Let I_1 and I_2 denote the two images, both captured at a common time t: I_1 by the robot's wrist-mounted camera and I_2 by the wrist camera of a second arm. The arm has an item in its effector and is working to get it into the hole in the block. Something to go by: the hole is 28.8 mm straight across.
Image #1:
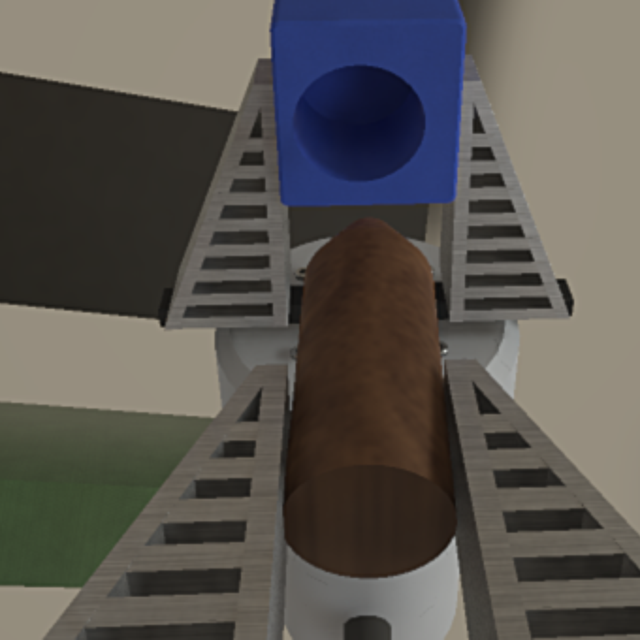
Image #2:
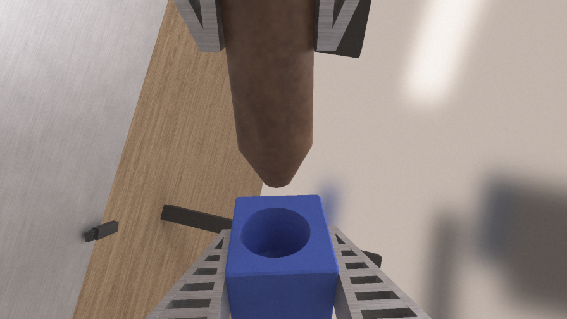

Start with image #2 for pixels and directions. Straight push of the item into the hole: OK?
No. Tilt the item's back end 2.2° right, pivoting on its leading end. Shift the item 8.0 mm away from the camera. Then guide it straight in.
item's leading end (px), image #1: [368, 237]
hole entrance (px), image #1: [359, 125]
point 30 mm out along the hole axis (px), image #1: [364, 202]
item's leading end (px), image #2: [277, 179]
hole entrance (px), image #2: [275, 230]
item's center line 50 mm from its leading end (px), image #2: [268, 12]
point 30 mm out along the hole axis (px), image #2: [274, 167]
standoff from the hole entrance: 29.9 mm
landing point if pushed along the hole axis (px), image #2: [278, 244]
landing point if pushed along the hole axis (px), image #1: [363, 157]
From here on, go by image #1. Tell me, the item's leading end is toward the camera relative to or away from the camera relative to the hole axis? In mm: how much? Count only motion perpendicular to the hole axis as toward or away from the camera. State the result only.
away, 8.1 mm
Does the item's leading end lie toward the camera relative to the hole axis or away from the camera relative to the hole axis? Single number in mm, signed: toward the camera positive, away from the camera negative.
-8.1
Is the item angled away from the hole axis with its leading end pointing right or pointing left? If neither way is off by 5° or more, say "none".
none
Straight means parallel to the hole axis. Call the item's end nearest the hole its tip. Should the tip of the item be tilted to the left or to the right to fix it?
The tip should be tilted to the left.
